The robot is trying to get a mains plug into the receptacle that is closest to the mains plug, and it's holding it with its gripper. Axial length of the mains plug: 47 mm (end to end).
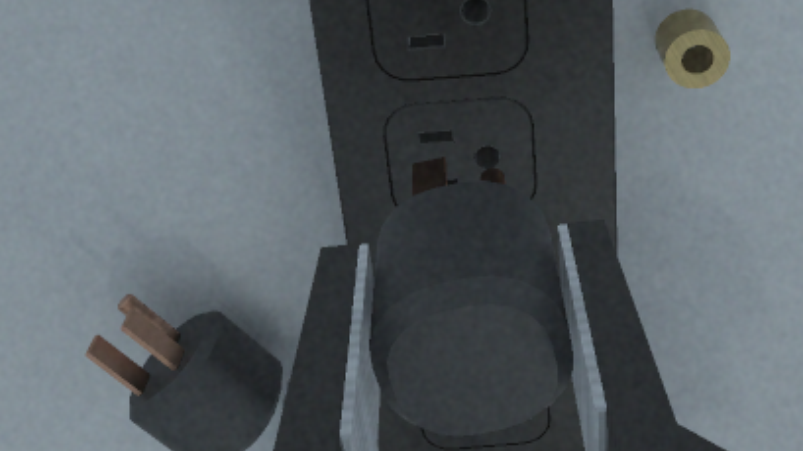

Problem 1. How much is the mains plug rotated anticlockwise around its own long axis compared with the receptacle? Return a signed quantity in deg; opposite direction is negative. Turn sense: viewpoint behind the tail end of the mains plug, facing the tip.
8
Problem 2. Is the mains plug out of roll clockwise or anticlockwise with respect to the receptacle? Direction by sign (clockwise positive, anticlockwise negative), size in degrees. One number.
-8
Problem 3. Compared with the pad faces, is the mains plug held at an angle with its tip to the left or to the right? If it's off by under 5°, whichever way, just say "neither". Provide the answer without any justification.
neither
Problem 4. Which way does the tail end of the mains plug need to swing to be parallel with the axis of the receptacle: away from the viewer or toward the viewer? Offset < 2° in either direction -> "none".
none
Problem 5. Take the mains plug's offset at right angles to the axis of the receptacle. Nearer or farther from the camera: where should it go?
farther
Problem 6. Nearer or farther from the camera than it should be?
nearer
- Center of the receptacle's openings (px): x=461, y=160
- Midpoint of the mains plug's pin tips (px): x=462, y=182
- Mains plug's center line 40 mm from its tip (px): x=471, y=338
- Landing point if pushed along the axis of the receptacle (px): x=462, y=118
